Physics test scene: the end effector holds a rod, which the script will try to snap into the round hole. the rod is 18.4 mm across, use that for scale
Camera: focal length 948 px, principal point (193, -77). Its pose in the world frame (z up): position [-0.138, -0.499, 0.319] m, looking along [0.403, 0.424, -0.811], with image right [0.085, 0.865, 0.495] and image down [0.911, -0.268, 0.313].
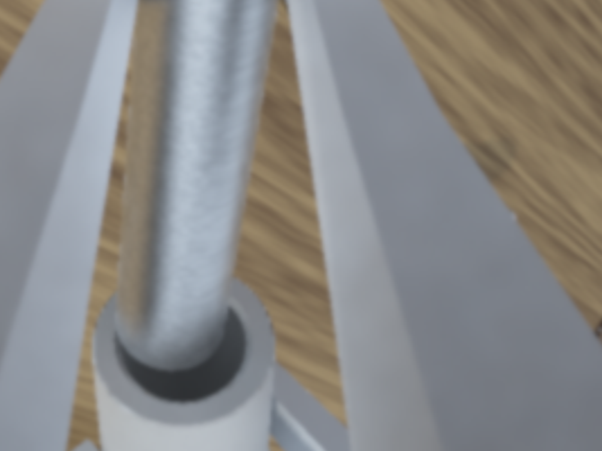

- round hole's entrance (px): (183, 338)
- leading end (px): (170, 319)
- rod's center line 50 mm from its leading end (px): (195, 96)
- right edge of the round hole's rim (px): (246, 336)
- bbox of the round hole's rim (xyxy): [120, 284, 246, 398]
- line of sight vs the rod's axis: 35°
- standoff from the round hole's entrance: 1 mm
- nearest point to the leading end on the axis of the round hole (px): (183, 334)
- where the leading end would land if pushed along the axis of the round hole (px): (170, 322)
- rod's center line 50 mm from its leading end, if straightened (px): (164, 94)
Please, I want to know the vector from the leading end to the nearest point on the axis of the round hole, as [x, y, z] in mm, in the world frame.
[0.6, 0.5, 3.6]
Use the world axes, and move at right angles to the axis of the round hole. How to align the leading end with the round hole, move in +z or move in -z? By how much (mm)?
+z, 4 mm
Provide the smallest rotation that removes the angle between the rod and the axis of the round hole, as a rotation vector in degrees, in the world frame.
[1, -3, 4]
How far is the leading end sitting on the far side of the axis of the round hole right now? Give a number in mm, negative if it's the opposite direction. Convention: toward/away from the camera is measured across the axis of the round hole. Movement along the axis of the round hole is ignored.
3
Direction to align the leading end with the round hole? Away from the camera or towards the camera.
towards
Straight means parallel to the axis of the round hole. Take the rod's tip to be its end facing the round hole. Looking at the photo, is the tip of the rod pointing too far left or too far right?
It's pointing too far left.
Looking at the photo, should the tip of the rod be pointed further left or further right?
It should be pointed further right.
